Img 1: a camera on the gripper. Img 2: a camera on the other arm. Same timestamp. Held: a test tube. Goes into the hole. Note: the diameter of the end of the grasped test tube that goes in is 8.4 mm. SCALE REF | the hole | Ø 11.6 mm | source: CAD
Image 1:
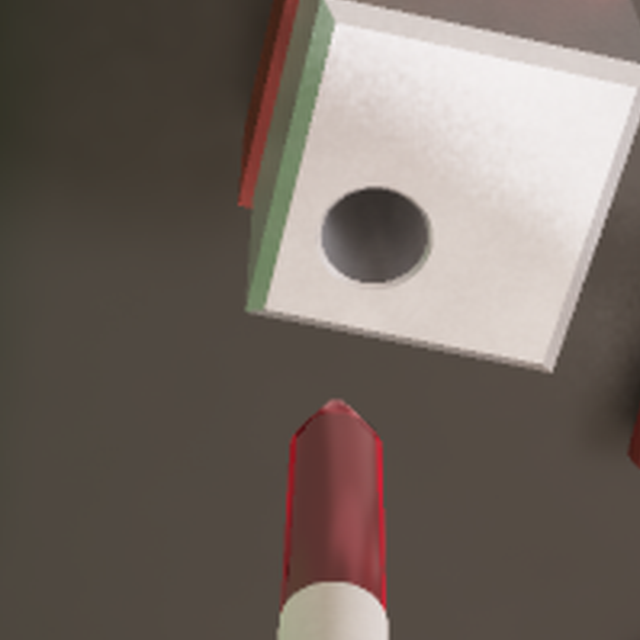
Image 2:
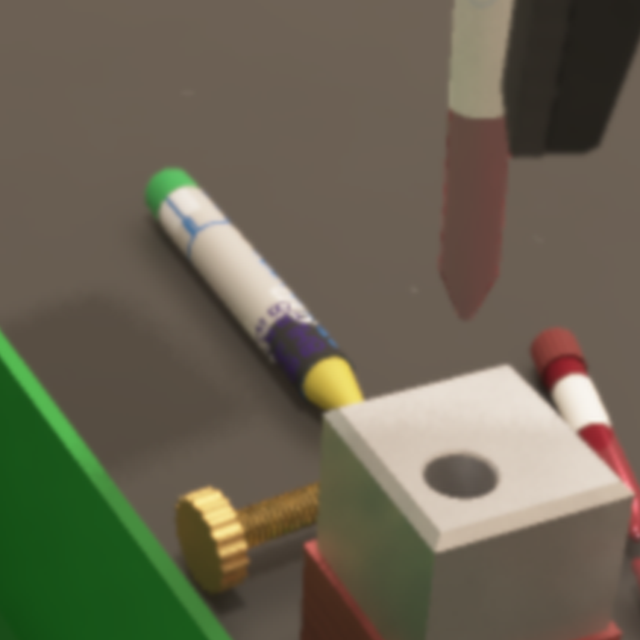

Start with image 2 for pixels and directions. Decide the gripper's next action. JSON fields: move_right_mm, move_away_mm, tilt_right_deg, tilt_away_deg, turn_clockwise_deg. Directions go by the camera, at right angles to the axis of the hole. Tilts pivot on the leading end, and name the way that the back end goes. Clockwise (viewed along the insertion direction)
{"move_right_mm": 1.9, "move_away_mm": 4.2, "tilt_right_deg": 2, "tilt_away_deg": 0, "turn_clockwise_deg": 0}

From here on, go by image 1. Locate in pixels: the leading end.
[336, 409]

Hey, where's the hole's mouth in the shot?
[374, 238]

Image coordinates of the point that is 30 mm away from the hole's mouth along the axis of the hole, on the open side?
[382, 387]

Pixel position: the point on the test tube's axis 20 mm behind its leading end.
[334, 531]

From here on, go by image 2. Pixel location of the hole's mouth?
[460, 474]

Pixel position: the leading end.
[465, 316]

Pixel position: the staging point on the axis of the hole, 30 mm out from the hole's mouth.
[479, 310]

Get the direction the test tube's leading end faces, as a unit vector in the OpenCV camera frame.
[0.01, 0.80, 0.60]

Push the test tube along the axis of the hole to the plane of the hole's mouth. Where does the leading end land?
[446, 489]

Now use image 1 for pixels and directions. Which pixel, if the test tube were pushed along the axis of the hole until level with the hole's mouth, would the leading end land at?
[334, 251]
